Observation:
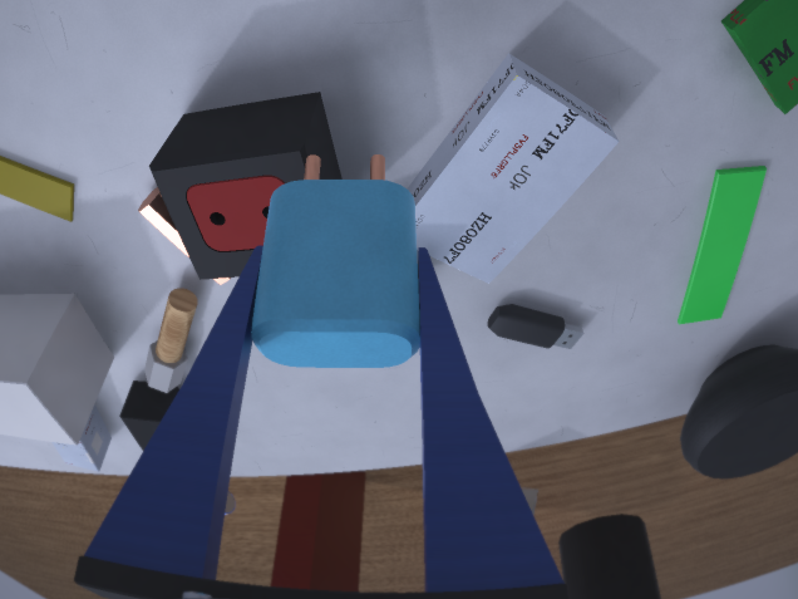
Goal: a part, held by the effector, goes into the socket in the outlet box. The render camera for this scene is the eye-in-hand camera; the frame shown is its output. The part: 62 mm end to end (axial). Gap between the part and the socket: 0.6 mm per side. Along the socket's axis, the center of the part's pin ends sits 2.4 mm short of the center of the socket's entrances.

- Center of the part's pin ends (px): (345, 158)
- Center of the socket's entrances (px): (243, 216)
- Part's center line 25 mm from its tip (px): (341, 226)
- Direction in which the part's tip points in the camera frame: [-0.02, -0.73, 0.69]
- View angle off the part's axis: 46.1°
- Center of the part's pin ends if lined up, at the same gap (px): (241, 220)
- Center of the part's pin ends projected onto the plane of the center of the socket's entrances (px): (346, 154)
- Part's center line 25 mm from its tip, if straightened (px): (336, 209)
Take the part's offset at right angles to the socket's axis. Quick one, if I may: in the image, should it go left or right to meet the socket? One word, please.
left
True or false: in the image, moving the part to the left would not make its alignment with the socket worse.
True
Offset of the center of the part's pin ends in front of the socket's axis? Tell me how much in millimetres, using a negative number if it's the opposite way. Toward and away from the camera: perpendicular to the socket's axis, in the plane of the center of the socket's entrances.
34.3
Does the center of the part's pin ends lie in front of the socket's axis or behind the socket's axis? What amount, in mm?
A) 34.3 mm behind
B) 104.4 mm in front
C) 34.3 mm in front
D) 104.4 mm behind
C
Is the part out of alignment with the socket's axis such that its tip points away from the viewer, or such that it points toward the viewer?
Toward
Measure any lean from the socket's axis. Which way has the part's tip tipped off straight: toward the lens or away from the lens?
Toward the lens, by 12.9°.
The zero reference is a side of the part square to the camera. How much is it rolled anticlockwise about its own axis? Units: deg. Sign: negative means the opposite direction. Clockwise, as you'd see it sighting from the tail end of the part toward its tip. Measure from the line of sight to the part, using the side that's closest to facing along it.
5.9
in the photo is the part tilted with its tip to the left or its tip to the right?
left
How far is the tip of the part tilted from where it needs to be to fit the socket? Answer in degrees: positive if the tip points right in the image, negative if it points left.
-6.6°
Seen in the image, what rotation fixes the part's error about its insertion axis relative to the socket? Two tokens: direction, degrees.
anticlockwise 9.6
